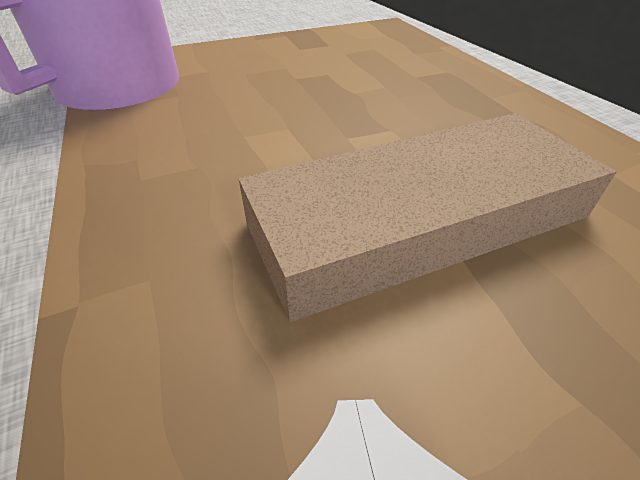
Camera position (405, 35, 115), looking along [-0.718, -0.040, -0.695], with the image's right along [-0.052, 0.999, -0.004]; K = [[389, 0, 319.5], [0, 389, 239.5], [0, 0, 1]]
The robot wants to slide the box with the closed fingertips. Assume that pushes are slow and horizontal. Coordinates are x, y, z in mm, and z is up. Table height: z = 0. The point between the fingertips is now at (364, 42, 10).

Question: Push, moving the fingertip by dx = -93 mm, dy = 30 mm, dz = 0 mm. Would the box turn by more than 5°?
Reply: Yes.

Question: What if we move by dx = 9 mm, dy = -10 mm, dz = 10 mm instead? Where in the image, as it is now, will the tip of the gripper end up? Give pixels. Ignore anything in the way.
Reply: (314, 441)

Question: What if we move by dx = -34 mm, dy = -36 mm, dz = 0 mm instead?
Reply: (243, 307)

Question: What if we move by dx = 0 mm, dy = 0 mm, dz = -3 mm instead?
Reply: (354, 424)
